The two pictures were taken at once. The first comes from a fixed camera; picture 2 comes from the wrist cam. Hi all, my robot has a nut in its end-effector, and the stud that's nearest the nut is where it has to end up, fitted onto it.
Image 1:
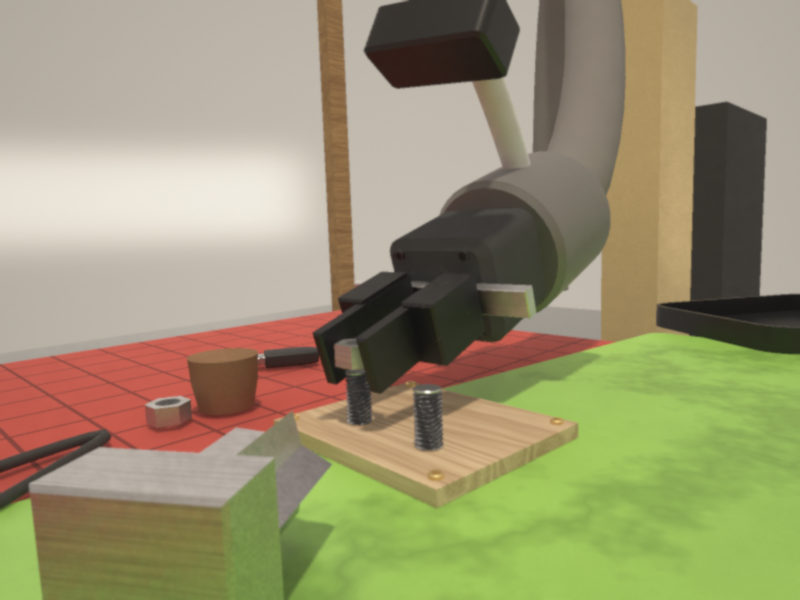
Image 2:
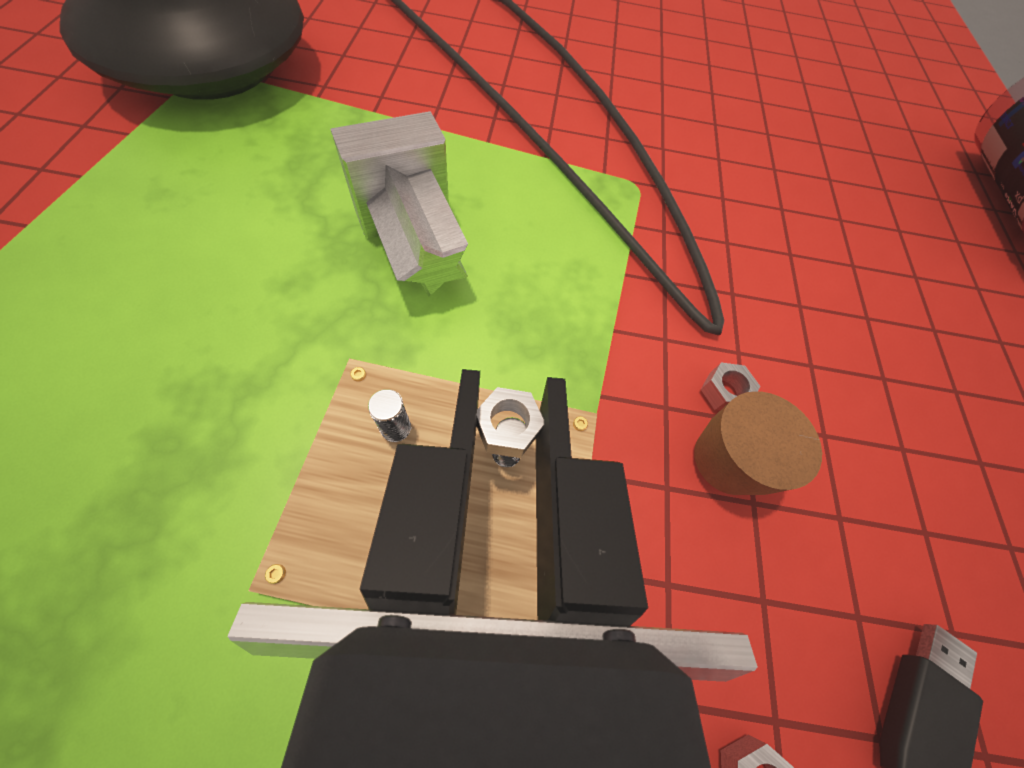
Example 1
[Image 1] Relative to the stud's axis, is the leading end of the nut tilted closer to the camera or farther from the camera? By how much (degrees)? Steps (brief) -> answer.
Leading end at (359, 364)
10 mm back along its center line: (358, 338)
If it were straight, that would be at (358, 338)
The difference has a component of 0.0 px farther from the camera
At about 0.49 px/mm, that's 0.0 / 0.49 = 0.0 mm
Its top leans asin(0.0 / 10) = 0° that way
=> 0°

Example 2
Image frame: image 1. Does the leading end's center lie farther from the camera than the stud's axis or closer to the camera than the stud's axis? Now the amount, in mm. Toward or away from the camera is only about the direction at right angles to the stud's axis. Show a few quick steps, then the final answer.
Image 1: leading end at (359, 364), stud at (357, 370)
Image 2: leading end at (507, 428), stud at (512, 432)
Let g be the gap along the axis, d the offset away from image 1's camera, and s the offset to the right in image 1
s ≈ 0.9 mm
In image 1 it looks 2.1 mm out along the axis: 0.97 g + 0.24 d = 2.1
In image 2 it looks -1.5 mm across the axis (right is positive): 0.82 d - 0.58 s = -1.5
Solving: g = 2.5 mm, d = -1.2 mm
=> 1.2 mm closer

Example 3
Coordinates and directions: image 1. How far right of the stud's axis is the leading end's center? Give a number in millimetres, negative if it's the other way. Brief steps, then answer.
Leading end at (359, 364), stud at (357, 370)
Gap along the axis ≈ 2.5 mm
Pushed straight on, it lands at (360, 370)
Its miss has a component of 2.5 px right
Scale that way ≈ 2.65 px/mm
Offset = 2.5 / 2.65 = 0.9 mm
=> 0.9
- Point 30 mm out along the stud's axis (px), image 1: (354, 291)
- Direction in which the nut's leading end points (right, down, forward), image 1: [0.03, 0.99, 0.12]
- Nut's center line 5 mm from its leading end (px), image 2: (509, 422)
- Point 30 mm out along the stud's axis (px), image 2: (524, 387)
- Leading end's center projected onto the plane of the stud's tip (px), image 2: (506, 431)
